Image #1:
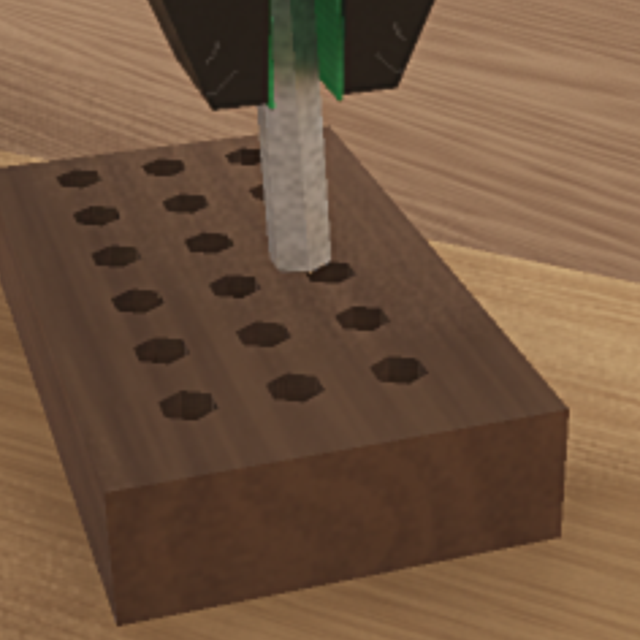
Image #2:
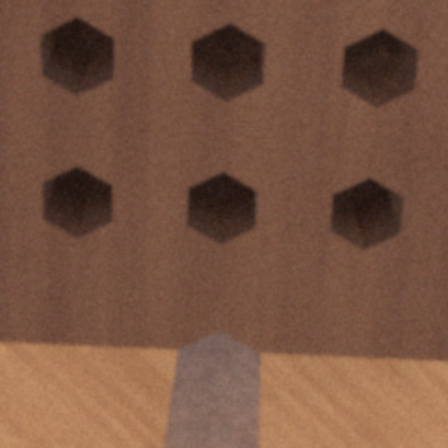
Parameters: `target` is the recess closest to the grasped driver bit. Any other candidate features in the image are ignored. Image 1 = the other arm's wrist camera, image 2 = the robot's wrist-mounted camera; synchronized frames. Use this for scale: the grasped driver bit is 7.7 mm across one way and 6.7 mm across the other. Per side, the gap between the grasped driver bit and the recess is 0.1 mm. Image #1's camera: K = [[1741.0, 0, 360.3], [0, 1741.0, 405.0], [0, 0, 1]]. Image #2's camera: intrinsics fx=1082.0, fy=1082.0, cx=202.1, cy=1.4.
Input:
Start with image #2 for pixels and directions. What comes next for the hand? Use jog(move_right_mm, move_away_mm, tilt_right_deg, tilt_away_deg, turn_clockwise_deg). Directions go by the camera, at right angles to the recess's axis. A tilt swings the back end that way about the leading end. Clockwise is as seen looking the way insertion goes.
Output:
jog(0.1, -4.0, 2, 1, 0)

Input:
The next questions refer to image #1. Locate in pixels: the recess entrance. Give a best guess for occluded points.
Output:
(295,387)

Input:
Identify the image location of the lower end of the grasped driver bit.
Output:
(300,262)

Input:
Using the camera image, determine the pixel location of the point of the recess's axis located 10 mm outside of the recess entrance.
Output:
(293,319)

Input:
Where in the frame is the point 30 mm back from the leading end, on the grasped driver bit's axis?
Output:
(282,21)

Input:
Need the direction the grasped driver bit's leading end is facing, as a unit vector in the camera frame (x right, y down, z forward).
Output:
[0.05, 0.86, 0.50]

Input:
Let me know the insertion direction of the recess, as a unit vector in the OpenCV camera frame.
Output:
[0.01, 0.86, 0.51]

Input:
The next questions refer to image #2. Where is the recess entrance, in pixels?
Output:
(221,208)

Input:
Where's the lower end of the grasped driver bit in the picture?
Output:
(218,369)

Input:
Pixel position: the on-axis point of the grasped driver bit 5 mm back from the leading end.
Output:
(215,408)

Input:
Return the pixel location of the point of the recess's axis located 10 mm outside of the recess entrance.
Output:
(221,262)

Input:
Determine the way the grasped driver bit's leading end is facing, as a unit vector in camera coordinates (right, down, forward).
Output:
[0.06, -0.28, 0.96]

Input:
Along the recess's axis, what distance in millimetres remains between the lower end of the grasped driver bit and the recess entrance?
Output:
20 mm

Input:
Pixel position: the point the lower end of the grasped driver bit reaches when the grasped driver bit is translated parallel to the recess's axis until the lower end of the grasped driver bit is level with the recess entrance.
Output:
(220,244)

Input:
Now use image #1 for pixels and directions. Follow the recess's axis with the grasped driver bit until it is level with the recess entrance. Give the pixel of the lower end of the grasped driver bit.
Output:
(304,402)
